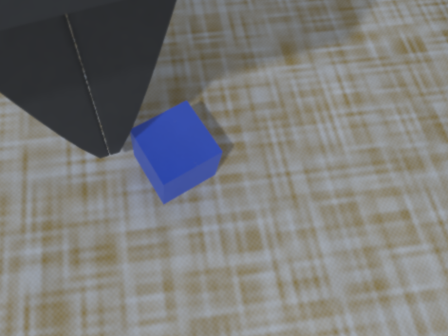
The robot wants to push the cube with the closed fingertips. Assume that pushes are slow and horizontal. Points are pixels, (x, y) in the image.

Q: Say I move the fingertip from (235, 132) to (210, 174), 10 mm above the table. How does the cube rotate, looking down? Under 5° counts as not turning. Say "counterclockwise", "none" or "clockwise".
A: clockwise
